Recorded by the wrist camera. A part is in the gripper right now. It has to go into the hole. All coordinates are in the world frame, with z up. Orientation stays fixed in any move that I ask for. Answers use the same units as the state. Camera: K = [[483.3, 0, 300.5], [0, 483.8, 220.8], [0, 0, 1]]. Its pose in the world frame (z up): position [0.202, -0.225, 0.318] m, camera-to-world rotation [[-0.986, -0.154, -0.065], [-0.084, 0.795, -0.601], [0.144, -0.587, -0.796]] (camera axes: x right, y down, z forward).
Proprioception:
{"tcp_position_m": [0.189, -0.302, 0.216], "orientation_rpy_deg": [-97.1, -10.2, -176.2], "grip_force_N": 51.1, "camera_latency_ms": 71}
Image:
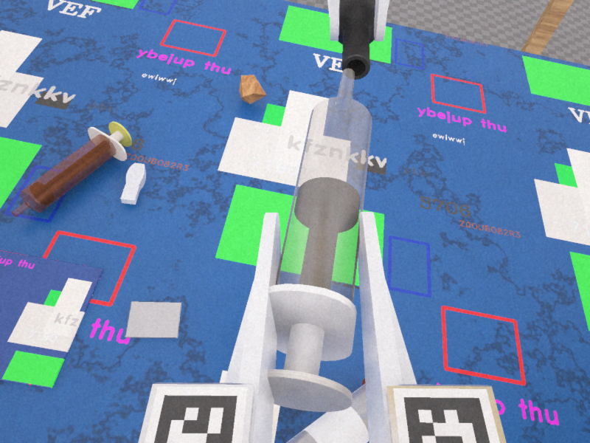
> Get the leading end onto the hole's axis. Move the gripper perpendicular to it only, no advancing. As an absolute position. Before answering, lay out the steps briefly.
Now at [0.189, -0.302, 0.216]
Move by [-0.002, 0.000, 0.000]
x: 0.189 - 0.002 = 0.187
y: -0.302 + 0.000 = -0.302
z: 0.216 + 0.000 = 0.216
Answer: [0.187, -0.302, 0.216]
